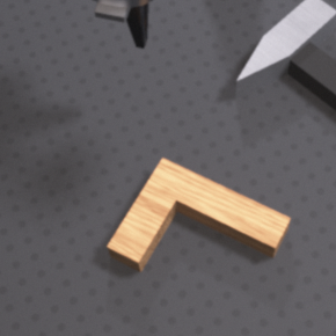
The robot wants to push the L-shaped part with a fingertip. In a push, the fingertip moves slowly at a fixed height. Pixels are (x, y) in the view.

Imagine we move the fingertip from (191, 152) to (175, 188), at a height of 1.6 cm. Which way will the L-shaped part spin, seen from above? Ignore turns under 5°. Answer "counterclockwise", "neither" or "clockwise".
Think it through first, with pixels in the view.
In the view, it goes mostly down.
The center of mass is at (192, 214).
The push's line passes left of the center of mass.
Pushing down, left of the center of mass, turns it counterclockwise.
Answer: counterclockwise
